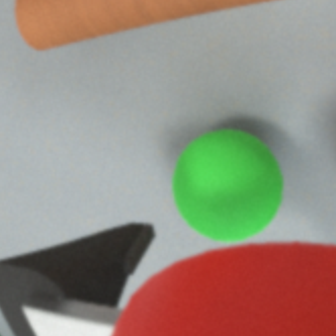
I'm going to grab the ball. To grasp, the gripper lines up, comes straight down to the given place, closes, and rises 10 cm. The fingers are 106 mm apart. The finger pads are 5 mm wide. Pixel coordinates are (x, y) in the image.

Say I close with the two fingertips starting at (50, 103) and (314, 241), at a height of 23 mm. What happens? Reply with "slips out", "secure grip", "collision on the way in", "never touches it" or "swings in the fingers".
secure grip
